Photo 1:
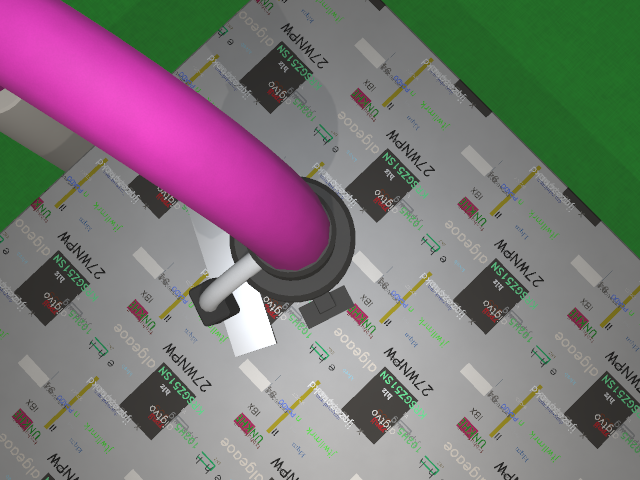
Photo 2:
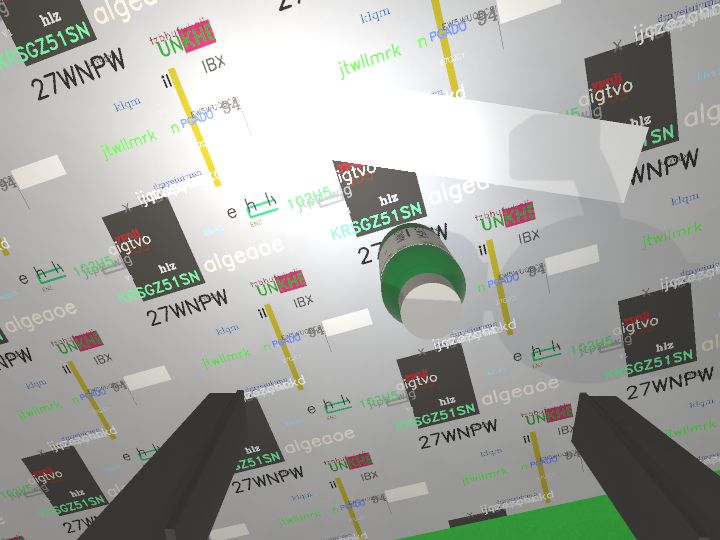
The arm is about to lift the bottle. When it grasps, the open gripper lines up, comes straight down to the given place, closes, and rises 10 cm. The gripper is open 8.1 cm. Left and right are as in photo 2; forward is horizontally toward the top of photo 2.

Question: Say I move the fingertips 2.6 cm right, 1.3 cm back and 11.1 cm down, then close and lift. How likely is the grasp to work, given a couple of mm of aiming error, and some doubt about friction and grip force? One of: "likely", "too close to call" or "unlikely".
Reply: likely

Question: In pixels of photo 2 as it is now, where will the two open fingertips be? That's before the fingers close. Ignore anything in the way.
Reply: [360, 299] and [520, 299]

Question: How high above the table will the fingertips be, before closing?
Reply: 7.4 cm

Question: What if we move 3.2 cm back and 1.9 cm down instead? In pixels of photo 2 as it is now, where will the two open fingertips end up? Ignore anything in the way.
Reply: [271, 460] and [529, 463]

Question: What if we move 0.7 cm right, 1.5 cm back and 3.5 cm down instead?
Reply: [299, 387] and [540, 389]
